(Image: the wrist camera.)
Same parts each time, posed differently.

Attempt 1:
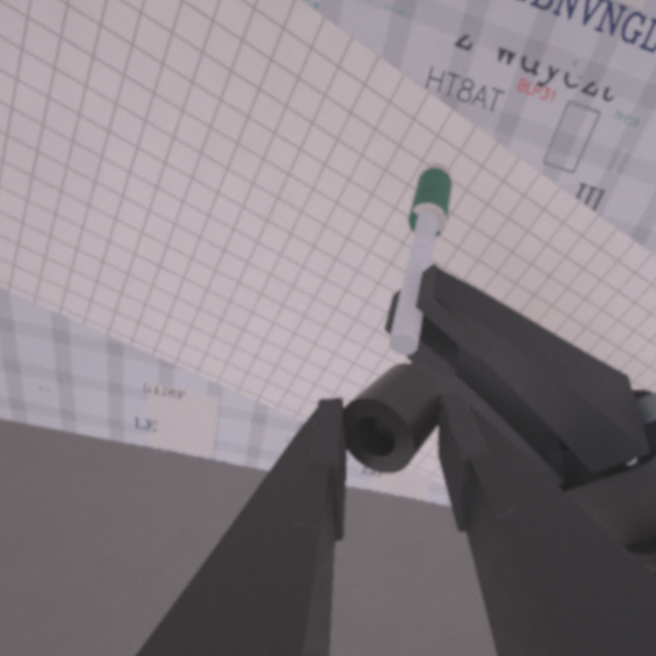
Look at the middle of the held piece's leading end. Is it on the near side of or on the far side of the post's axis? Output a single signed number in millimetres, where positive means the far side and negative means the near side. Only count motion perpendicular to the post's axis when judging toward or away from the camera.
2
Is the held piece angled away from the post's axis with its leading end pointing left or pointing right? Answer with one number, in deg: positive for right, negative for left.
20.8
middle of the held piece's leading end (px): [413, 396]
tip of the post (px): [403, 344]

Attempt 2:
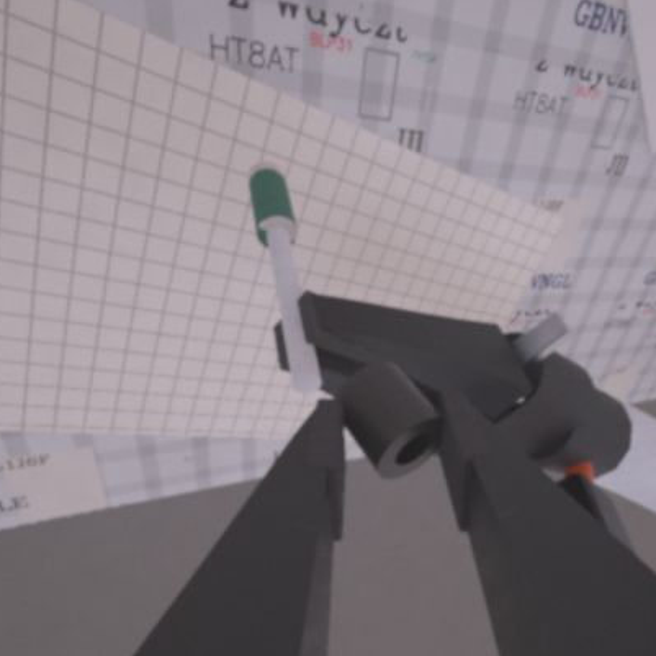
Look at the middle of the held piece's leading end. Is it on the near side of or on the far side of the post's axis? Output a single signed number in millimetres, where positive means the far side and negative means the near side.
-12
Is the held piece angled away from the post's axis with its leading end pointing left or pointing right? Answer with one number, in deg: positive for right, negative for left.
-18.2
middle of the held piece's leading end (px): [367, 391]
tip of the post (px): [307, 384]

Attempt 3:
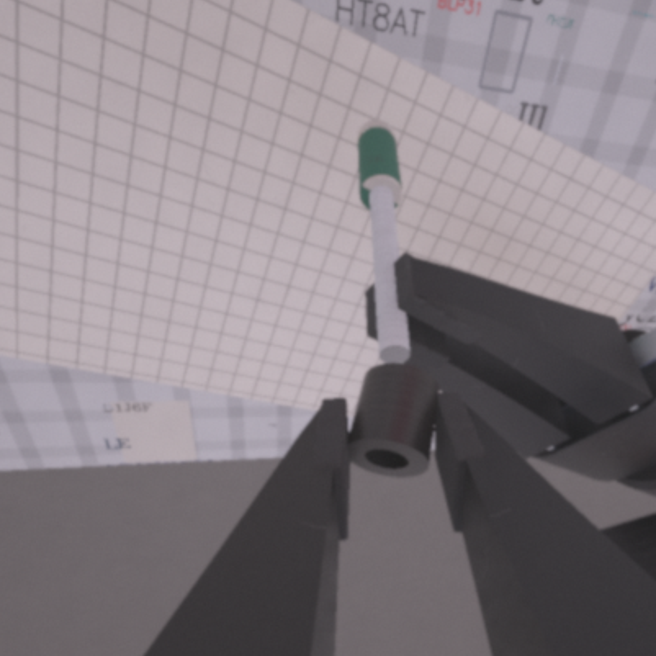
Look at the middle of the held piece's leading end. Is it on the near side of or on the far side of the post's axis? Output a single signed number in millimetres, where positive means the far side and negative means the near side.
3
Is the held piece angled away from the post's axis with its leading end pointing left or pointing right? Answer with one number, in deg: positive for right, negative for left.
13.9
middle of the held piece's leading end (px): [401, 385]
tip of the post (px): [394, 354]

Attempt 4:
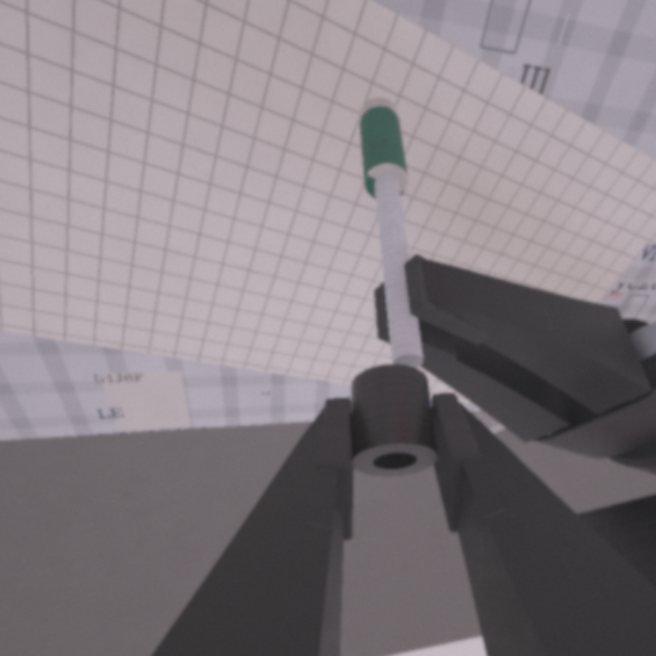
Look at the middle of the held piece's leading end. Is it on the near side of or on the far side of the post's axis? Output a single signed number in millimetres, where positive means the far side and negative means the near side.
0
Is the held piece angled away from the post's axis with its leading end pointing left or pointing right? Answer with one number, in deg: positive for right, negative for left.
1.2
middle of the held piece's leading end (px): [389, 384]
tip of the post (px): [407, 362]

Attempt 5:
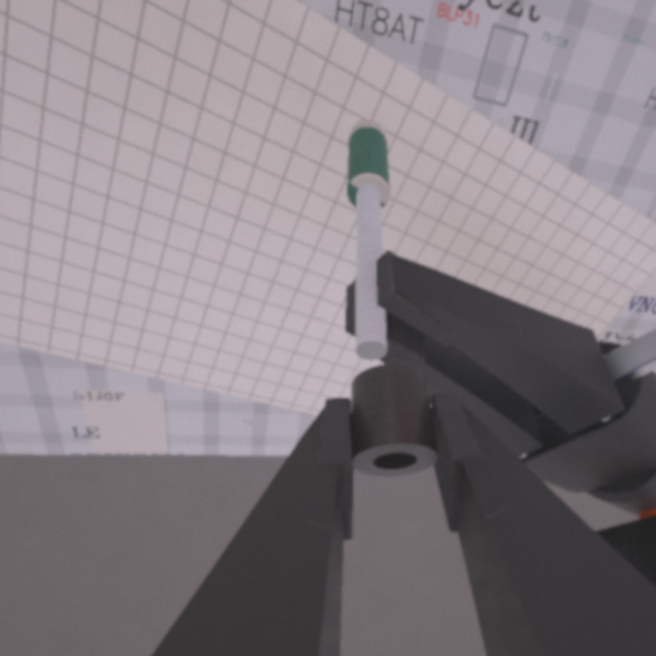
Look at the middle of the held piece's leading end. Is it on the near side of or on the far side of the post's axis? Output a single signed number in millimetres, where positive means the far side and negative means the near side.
3
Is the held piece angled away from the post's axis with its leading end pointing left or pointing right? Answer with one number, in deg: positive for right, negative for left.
-1.3
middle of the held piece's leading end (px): [389, 384]
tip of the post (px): [371, 350]

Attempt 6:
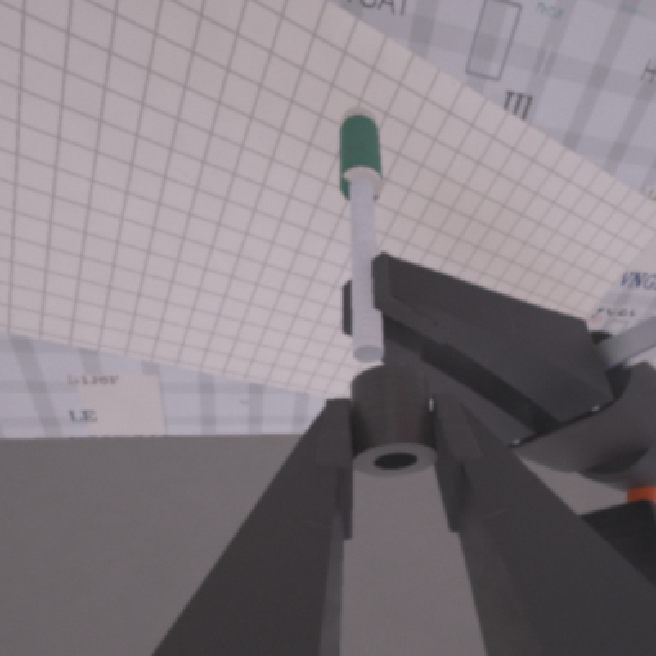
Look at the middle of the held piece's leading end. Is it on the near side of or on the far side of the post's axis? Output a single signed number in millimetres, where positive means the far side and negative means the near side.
0
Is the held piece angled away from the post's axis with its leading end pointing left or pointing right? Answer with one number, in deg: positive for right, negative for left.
-1.0
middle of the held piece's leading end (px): [388, 384]
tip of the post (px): [368, 354]

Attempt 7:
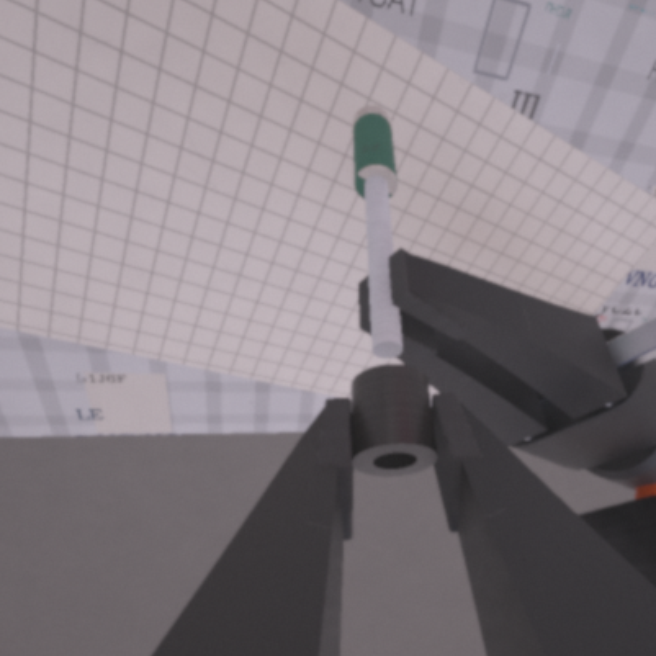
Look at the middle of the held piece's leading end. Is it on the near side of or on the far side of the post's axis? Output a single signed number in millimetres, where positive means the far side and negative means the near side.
0
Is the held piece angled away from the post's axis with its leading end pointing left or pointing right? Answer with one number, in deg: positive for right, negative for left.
0.0
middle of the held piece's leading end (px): [389, 384]
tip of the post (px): [387, 350]

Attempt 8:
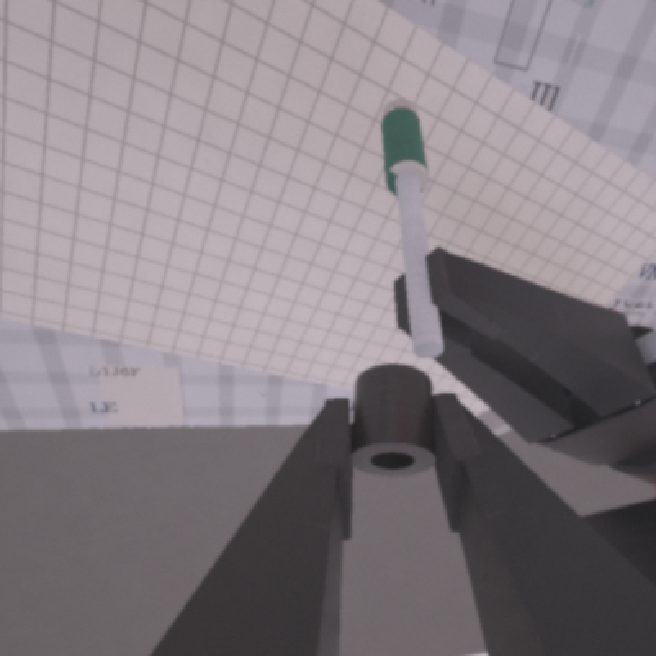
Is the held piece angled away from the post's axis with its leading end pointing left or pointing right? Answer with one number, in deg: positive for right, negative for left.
4.0
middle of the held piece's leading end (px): [393, 384]
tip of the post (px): [428, 350]
